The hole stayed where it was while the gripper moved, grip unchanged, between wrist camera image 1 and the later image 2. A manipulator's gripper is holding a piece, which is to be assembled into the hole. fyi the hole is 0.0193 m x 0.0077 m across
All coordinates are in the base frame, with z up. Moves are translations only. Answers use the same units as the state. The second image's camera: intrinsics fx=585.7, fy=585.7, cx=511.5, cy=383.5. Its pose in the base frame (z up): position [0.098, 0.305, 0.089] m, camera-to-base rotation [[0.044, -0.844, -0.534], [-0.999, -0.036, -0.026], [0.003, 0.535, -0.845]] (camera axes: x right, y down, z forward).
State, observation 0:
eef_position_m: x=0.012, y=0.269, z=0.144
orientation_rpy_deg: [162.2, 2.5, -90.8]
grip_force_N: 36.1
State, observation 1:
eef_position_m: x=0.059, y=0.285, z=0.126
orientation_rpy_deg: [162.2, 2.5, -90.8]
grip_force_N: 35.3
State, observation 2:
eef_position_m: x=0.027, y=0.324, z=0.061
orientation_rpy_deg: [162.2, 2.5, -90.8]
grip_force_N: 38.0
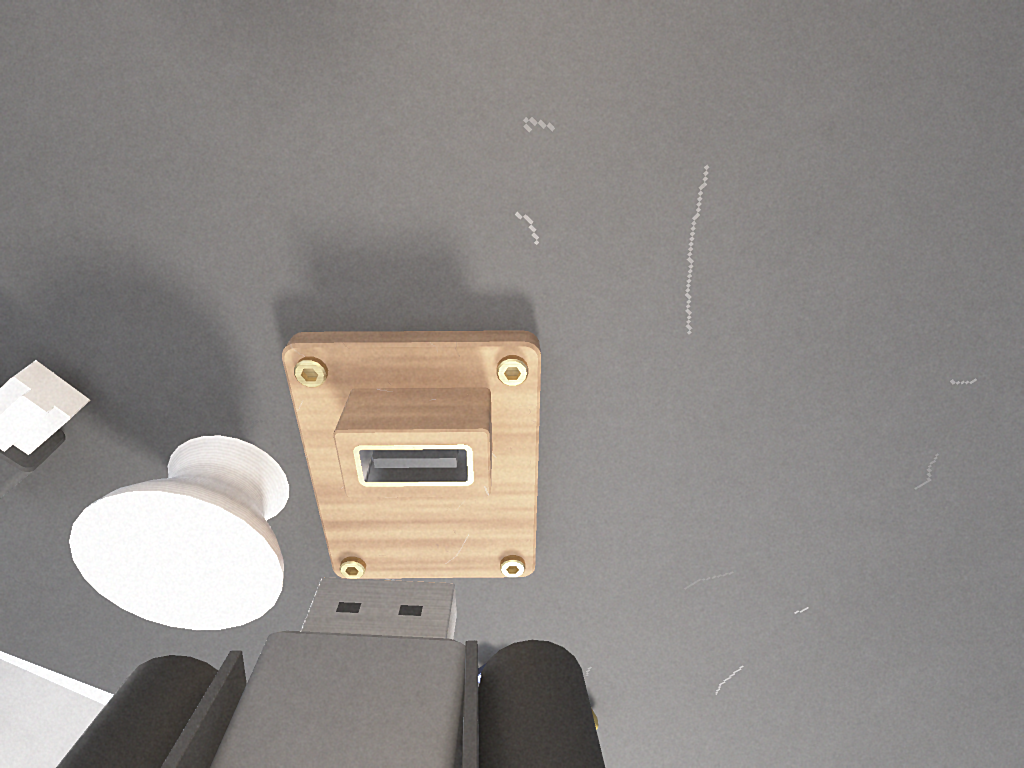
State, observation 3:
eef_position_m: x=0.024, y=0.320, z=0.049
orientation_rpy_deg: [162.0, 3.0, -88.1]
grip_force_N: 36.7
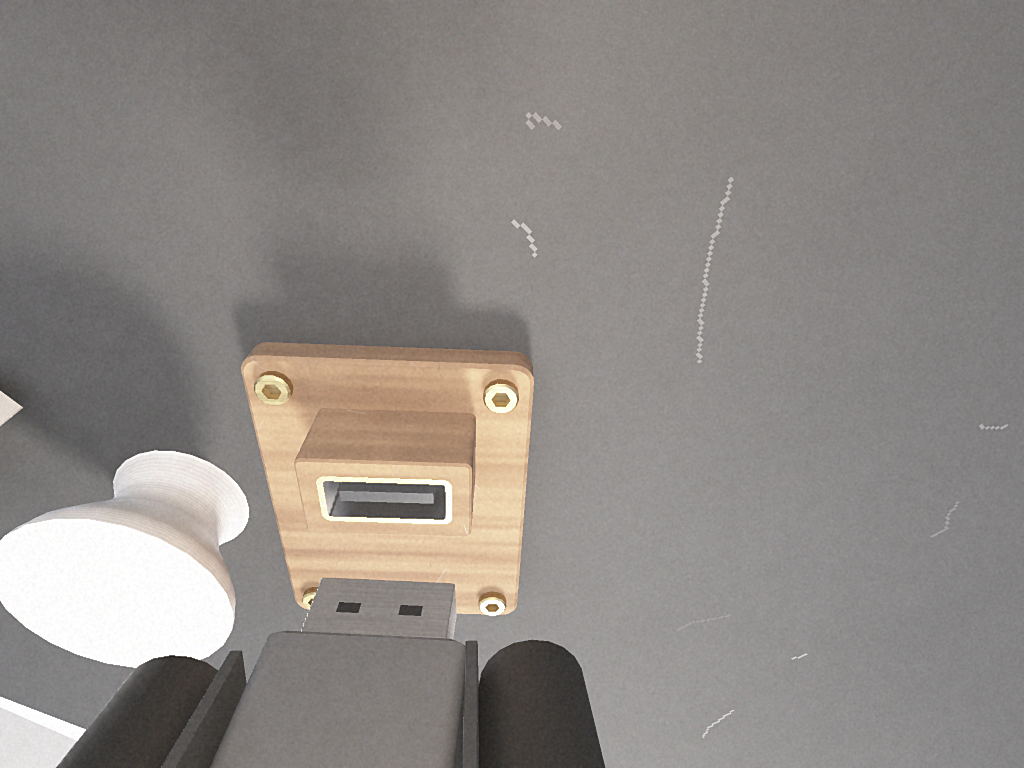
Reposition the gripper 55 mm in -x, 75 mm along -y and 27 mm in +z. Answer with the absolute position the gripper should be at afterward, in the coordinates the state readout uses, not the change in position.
x=-0.031, y=0.245, z=0.076
